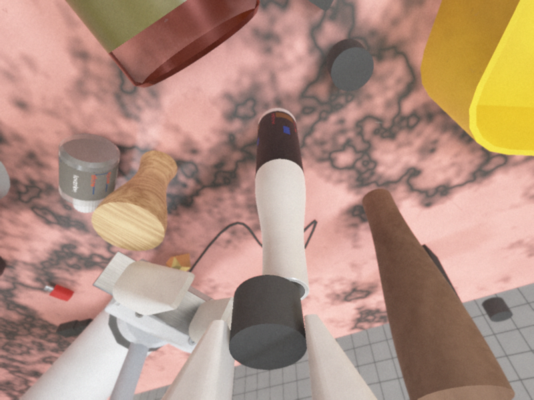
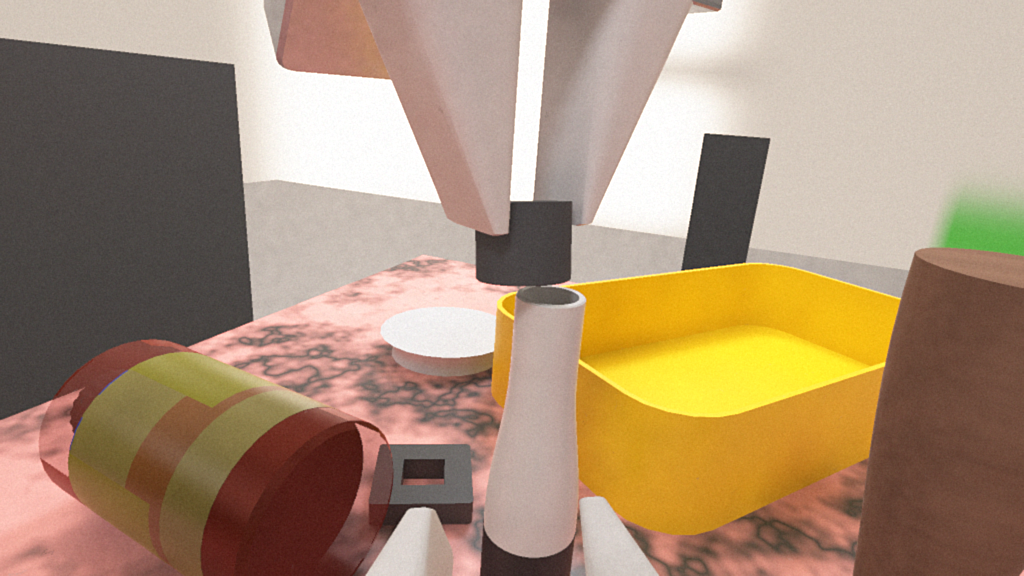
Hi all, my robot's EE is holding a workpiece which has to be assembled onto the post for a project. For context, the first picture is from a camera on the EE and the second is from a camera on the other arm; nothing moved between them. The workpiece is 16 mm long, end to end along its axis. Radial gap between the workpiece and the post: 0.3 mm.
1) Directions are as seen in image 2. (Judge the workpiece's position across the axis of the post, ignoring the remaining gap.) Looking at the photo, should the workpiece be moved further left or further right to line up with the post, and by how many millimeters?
Further right, 6.2 mm

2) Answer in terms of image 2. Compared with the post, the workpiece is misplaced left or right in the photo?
Left

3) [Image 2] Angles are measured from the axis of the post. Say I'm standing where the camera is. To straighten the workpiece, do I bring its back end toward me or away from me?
Toward

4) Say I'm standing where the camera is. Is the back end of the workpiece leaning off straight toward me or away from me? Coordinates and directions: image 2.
Away

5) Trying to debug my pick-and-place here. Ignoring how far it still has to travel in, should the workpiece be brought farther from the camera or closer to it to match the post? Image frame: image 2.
Farther

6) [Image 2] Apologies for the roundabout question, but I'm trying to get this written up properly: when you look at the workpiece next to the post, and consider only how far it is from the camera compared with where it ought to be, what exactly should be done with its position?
Move it farther from the camera
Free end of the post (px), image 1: (285, 292)
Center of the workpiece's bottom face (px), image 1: (267, 297)
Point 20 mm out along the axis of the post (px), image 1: (288, 357)
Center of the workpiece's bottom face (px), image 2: (523, 279)
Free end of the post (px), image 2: (550, 295)
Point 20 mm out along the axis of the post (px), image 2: (559, 202)
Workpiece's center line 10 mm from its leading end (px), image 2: (523, 231)
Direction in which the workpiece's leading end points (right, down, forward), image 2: [0.00, 0.99, 0.17]
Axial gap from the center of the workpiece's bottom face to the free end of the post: 3.6 mm
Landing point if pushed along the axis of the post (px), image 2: (522, 295)
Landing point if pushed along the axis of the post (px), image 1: (267, 287)

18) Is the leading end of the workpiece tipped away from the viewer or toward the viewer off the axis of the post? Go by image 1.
Away

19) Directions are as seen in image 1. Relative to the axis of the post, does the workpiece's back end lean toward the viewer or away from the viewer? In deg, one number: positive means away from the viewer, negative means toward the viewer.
-9
